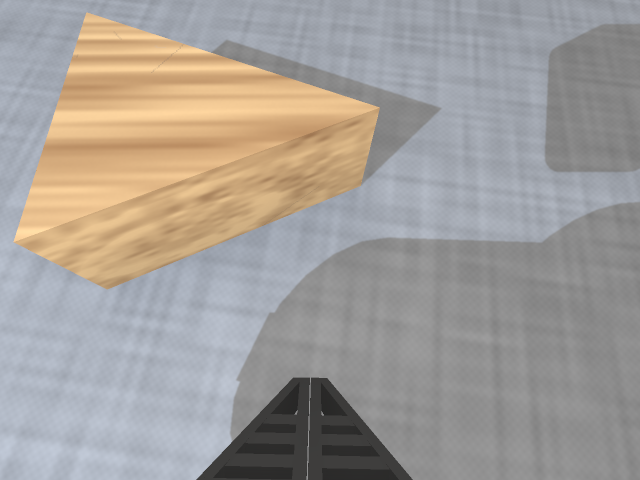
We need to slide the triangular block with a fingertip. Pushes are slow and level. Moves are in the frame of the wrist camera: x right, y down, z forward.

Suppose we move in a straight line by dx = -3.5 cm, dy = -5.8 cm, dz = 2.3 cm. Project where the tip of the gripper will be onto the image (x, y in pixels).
(187, 147)

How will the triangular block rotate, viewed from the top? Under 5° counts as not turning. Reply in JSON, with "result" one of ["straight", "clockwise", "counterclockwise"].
{"result": "straight"}

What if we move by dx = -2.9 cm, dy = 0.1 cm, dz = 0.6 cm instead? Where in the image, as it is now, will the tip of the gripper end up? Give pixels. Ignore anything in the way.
(185, 383)
